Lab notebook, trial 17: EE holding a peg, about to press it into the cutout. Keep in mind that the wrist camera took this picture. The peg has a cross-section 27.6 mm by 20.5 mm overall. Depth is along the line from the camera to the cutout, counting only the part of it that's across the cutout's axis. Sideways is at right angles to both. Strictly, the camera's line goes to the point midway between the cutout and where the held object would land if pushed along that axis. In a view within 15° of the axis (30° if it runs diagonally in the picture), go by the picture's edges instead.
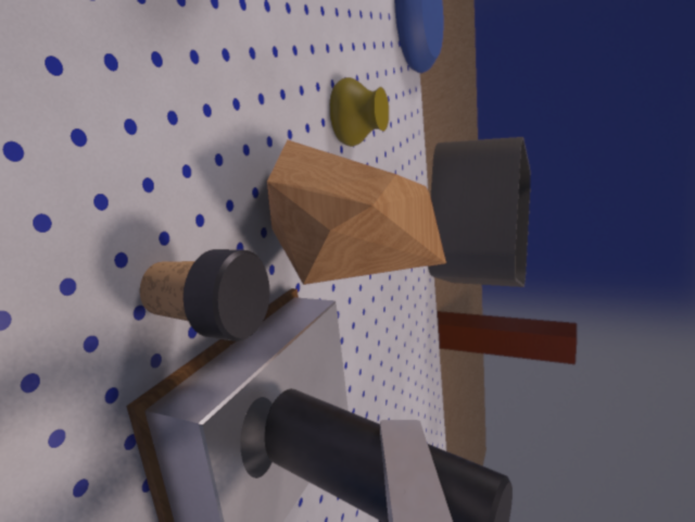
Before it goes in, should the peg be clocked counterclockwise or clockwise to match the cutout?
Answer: counterclockwise

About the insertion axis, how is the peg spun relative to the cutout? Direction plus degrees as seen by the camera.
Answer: CW 2°

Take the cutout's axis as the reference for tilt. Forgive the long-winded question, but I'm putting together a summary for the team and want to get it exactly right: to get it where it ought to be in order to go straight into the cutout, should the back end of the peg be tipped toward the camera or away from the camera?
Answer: Away

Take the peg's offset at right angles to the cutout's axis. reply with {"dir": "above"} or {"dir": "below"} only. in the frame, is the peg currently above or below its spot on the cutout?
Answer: {"dir": "above"}

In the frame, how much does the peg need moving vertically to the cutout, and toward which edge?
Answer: 5.3 mm, toward the bottom edge

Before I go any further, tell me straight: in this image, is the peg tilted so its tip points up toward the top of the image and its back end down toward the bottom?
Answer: Yes

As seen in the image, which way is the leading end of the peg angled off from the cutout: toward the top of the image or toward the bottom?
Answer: top

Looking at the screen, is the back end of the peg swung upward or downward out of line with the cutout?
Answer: downward

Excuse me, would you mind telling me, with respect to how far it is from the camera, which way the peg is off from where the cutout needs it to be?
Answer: Too far from the camera

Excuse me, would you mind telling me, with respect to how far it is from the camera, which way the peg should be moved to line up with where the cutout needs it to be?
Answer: Nearer the camera
